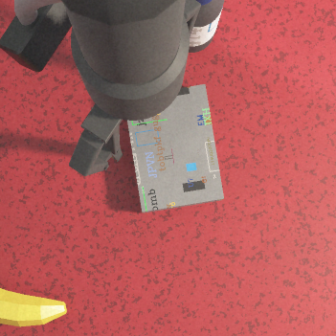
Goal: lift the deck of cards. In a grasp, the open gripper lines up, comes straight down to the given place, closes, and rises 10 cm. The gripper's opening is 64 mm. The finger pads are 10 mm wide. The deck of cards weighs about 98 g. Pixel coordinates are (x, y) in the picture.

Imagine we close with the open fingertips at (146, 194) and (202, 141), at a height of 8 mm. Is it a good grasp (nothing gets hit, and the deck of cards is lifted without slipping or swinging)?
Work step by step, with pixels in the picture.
Way in: a finger hits the deck of cards at (199, 134).
Answer: No.
